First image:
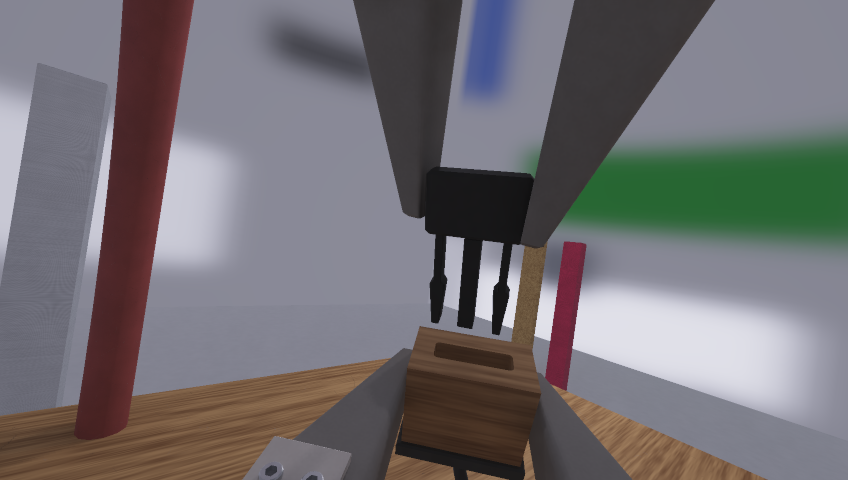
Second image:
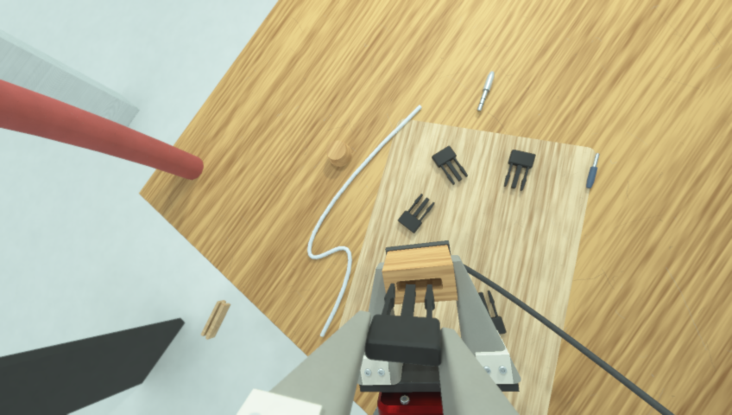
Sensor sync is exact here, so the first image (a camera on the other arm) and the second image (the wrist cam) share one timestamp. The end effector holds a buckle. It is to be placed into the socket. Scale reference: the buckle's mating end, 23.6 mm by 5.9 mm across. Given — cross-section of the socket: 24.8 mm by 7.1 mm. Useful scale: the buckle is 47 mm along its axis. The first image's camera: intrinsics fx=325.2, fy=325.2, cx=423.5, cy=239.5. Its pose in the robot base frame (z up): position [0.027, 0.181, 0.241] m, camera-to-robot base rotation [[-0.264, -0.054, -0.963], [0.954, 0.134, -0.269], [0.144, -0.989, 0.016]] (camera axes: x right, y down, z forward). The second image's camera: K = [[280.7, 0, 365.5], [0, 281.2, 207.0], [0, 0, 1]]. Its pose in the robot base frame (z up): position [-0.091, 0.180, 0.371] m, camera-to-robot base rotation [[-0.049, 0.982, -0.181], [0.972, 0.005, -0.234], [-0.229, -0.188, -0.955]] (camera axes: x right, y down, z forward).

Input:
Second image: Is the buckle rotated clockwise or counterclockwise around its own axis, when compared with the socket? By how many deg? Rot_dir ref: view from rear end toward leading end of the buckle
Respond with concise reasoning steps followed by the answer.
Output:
Across its leading end, its midline runs from (390, 288) to (432, 289)
Matched to the socket, that would run from (391, 290) to (432, 287)
So it's rolled about 6° clockwise
=> 6° clockwise
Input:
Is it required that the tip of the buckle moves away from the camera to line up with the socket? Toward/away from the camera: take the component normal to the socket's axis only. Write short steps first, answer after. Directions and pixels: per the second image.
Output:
The second image: leading end at (411, 289), socket at (419, 285)
The first image: leading end at (465, 323), socket at (473, 355)
Let g be the gap along the axis, d the offset away from the second image's camera, and s the offset to the right in the second image
s ≈ -4.3 mm
In the second image it looks 1.9 mm out along the axis: 0.46 g + 0.89 d + 0.03 s = 1.9
In the first image it looks 9.0 mm out along the axis: 0.77 g - 0.64 d - 0.05 s = 9.0
Solving: g = 9.3 mm, d = -2.5 mm
=> yes
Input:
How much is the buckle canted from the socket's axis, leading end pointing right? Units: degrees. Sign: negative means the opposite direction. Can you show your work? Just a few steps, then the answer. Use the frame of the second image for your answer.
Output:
Leading end at (411, 289)
30 mm back along its center line: (405, 324)
If it were straight, that would be at (409, 324)
The difference has a component of 3.6 px left
At about 2.44 px/mm, that's 3.6 / 2.44 = 1.5 mm
Its rear end leans asin(1.5 / 30) = 3° that way, so its leading end points right
=> 3
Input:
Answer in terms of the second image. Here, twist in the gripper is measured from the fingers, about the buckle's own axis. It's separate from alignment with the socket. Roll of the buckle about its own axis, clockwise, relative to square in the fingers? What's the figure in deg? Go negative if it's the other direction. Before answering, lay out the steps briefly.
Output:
Across its leading end, its midline runs from (390, 288) to (432, 289)
Square in the fingers, that would run from (390, 284) to (431, 293)
So it's rolled about 12° counterclockwise
=> -12
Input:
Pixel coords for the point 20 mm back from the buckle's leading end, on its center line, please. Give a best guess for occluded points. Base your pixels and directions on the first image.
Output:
(471, 266)
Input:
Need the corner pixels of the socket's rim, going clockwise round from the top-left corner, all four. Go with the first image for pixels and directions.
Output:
(436, 341), (512, 355), (514, 371), (433, 356)
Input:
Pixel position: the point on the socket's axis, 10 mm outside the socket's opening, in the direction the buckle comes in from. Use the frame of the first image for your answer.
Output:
(478, 329)
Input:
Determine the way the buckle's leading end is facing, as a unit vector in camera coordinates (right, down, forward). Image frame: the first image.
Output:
[-0.03, 0.93, 0.37]
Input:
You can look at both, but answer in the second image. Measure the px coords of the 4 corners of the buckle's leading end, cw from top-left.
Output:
(390, 283), (432, 284), (432, 295), (391, 293)
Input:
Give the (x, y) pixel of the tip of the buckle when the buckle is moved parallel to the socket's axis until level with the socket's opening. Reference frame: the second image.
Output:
(411, 280)
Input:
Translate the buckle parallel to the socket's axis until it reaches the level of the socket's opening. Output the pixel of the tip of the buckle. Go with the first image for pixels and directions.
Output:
(462, 347)
